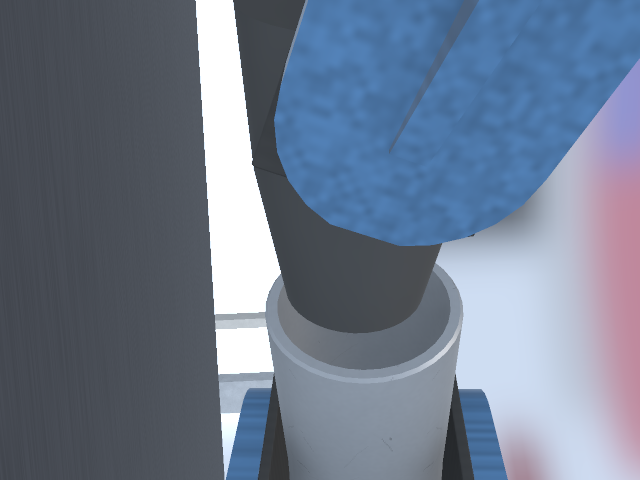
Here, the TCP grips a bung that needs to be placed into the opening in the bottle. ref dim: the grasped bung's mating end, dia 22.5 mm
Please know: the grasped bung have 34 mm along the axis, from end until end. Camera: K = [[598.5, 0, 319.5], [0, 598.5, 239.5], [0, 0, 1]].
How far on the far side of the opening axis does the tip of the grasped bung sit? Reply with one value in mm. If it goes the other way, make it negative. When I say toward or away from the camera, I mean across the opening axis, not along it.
-2.3
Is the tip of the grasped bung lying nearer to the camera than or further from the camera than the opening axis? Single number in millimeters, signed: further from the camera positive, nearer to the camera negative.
-2.3
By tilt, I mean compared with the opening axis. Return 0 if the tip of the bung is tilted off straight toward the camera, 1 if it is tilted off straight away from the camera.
0
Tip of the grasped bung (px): (354, 284)
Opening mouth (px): (362, 300)
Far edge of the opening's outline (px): (361, 245)
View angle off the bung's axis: 49°
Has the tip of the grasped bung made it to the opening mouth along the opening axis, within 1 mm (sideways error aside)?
No
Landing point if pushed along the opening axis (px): (354, 313)
